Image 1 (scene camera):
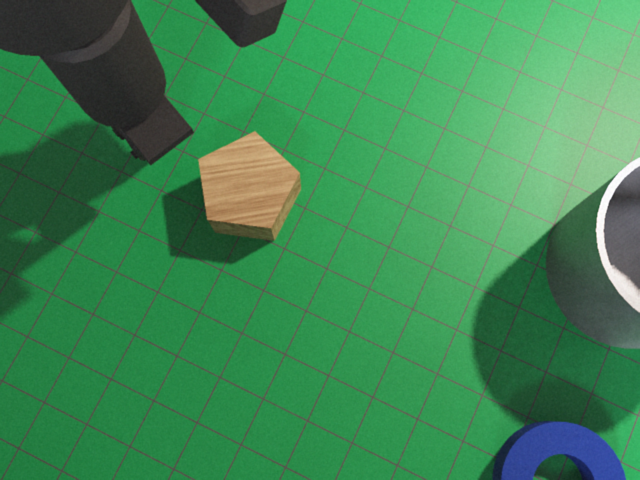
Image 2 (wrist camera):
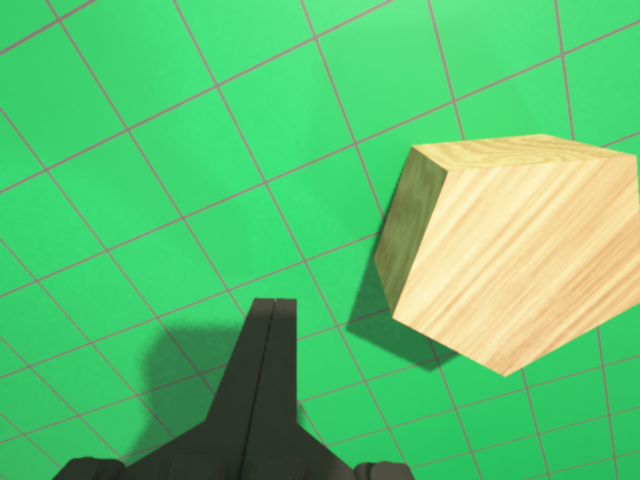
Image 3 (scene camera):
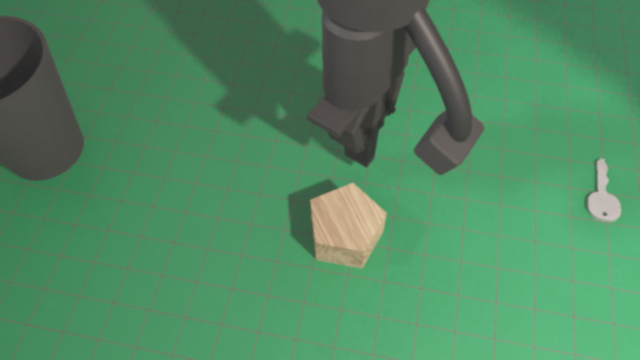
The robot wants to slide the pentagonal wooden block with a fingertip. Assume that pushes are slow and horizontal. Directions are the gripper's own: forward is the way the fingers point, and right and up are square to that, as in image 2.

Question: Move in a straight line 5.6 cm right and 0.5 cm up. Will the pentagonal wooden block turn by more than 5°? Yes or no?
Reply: Yes
